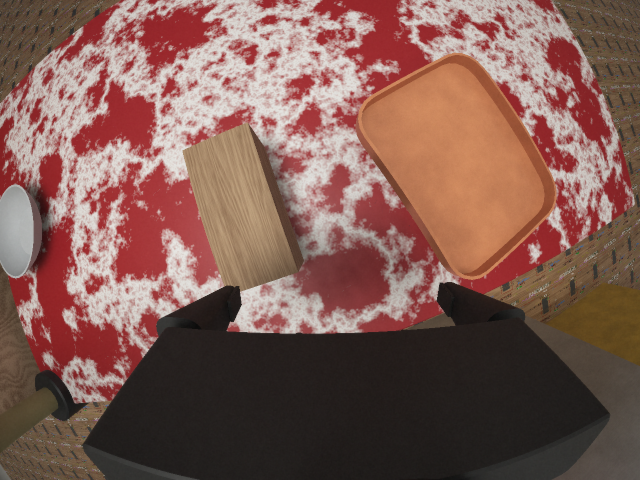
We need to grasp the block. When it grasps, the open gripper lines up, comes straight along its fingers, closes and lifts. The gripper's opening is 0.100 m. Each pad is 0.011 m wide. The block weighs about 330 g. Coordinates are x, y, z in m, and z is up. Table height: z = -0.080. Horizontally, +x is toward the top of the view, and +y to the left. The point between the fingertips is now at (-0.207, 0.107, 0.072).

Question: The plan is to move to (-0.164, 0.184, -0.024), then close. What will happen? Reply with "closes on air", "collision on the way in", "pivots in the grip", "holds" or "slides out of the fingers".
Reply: holds
